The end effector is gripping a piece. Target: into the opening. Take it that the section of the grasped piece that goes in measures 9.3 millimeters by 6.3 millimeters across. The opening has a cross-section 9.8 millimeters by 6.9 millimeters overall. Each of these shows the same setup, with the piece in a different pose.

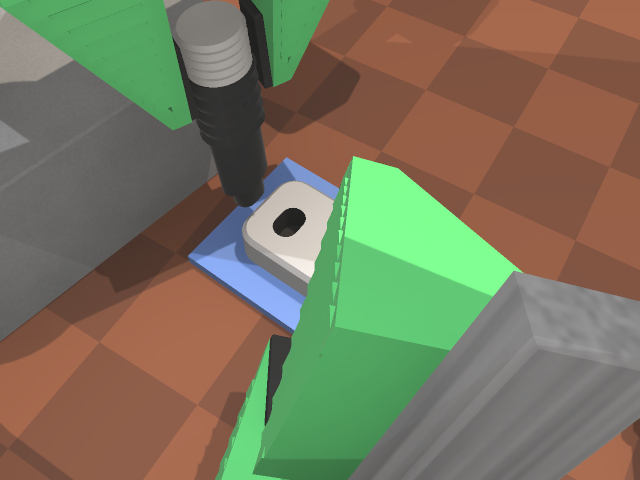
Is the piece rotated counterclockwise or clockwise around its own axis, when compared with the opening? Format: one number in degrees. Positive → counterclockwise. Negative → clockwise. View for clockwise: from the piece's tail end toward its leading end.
-0.6

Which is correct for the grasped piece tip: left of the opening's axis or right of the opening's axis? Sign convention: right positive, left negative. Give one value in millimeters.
-9.7

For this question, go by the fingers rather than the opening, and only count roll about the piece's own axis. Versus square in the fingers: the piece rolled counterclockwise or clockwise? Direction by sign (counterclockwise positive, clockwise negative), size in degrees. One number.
+23.4
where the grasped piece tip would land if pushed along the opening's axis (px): (249, 195)
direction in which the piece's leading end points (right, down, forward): [0.04, 0.52, 0.85]

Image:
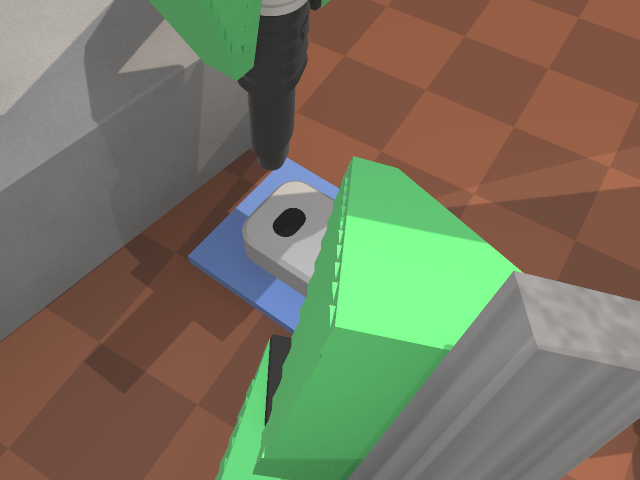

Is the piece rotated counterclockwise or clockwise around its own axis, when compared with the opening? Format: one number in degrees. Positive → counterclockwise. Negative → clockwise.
+18.6

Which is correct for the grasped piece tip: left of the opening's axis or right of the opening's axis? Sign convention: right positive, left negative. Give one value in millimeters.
-2.8
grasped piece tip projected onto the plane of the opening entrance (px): (278, 215)
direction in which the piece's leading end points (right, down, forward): [-0.06, 0.49, 0.87]

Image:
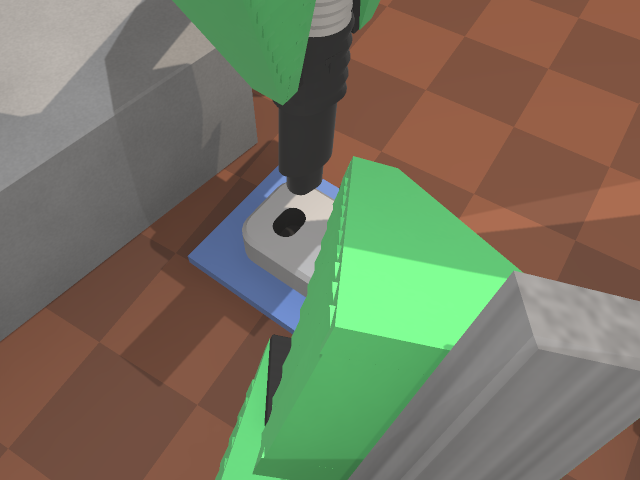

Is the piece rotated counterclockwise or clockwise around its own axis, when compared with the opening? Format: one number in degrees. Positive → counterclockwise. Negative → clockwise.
-11.9

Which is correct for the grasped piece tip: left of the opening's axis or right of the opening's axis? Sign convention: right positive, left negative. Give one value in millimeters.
+4.2

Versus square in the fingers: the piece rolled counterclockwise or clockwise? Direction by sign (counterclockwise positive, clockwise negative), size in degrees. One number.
-11.9
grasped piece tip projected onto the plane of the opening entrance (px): (305, 220)
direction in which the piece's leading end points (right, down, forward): [-0.05, 0.58, 0.81]

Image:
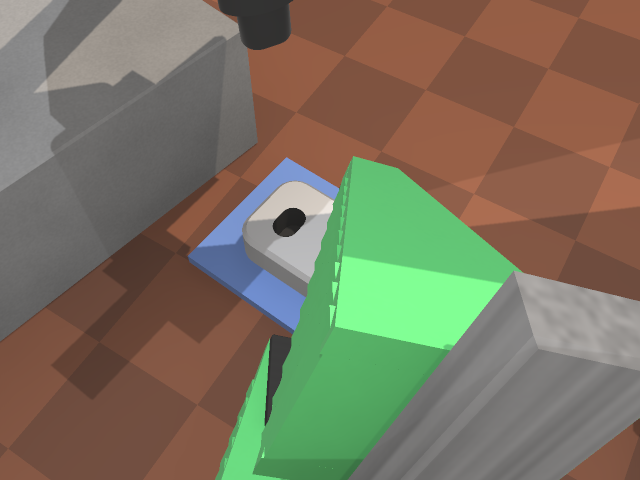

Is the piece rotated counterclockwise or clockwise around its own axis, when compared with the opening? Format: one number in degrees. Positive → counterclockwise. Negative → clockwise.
-29.3

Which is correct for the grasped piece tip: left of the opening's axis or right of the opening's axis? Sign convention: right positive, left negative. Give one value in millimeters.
-2.2
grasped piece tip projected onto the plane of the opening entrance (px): (281, 226)
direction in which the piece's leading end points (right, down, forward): [0.03, 0.51, 0.86]

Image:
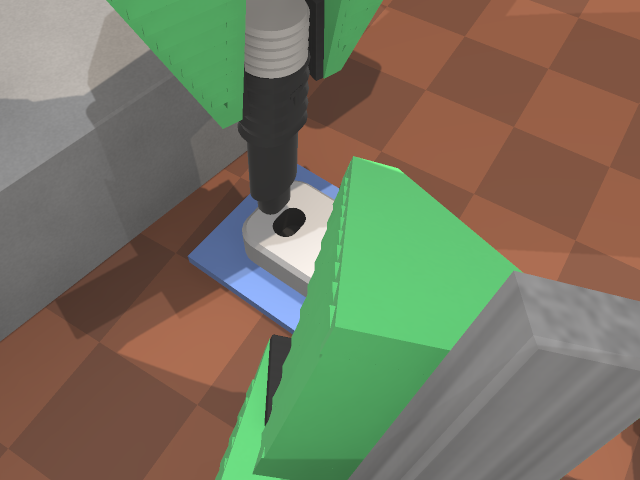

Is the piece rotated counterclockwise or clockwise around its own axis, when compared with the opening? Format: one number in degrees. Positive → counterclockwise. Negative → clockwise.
+0.7

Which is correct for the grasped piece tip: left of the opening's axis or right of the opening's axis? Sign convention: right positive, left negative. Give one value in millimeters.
-3.5

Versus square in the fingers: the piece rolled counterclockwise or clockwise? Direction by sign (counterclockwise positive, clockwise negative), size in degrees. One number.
+18.6
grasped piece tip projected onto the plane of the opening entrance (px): (275, 218)
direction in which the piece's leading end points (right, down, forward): [-0.05, 0.56, 0.83]

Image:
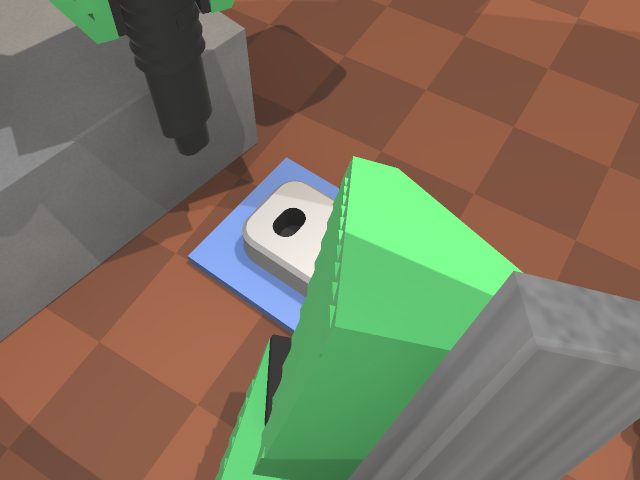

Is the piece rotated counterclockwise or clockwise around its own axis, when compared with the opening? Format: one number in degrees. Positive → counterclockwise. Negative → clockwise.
-3.1

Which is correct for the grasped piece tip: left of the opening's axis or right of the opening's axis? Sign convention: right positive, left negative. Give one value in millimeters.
-21.1
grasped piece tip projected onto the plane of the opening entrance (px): (202, 178)
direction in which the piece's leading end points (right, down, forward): [0.02, 0.58, 0.82]

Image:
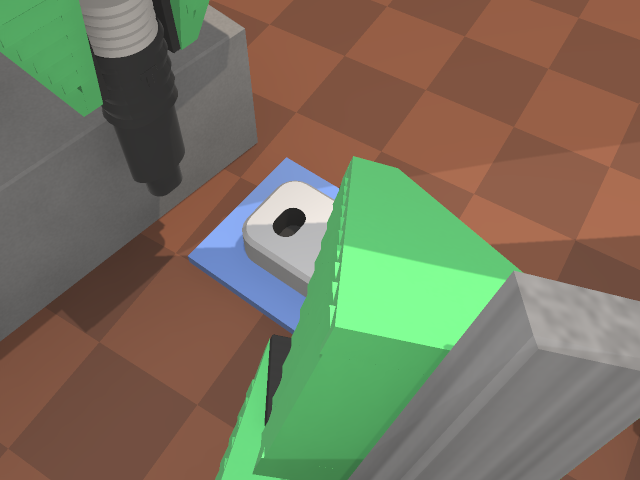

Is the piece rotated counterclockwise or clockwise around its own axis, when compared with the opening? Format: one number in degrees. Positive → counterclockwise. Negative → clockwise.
-4.4

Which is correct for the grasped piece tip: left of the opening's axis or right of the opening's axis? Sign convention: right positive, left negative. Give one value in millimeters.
-28.8

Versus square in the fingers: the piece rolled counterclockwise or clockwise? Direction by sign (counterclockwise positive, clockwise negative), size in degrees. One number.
0.0
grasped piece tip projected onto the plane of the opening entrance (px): (175, 213)
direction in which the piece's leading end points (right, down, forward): [-0.03, 0.52, 0.85]

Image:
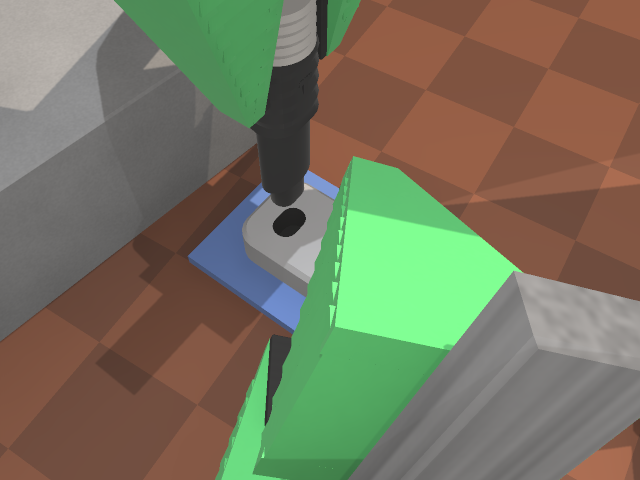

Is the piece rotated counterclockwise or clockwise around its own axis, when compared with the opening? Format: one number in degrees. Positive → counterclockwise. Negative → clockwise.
0.0

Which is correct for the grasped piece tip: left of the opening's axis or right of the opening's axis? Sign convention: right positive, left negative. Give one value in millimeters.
0.0

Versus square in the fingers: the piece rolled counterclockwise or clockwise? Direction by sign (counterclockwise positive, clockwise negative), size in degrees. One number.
0.0
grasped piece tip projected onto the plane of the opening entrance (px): (289, 222)
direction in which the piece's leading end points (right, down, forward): [-0.01, 0.54, 0.84]
